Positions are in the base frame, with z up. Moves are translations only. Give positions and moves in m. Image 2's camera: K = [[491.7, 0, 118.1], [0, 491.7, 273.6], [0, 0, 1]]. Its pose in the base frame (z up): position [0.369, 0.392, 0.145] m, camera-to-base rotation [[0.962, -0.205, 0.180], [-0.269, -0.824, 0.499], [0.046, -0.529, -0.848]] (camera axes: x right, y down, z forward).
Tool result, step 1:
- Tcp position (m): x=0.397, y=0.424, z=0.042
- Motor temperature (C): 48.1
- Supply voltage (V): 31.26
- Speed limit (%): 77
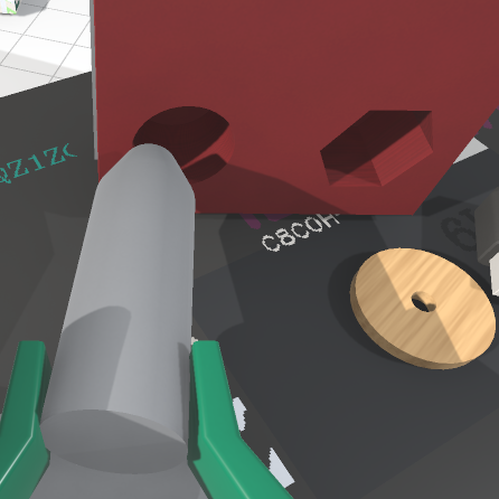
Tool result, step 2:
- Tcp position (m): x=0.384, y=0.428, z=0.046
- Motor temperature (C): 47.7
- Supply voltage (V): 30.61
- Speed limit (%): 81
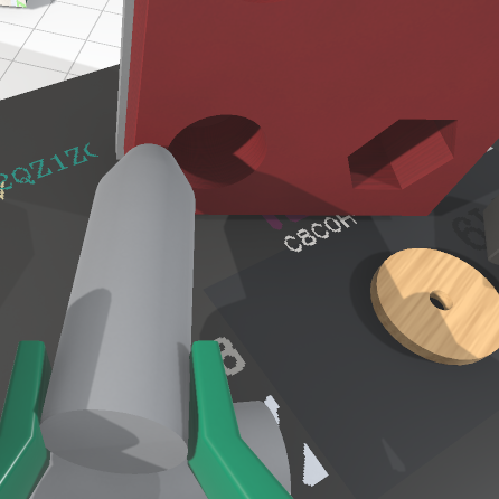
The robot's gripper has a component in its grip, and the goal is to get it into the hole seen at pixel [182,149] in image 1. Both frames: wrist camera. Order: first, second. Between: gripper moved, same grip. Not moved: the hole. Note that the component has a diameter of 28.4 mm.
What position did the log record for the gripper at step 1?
x=0.397, y=0.424, z=0.042
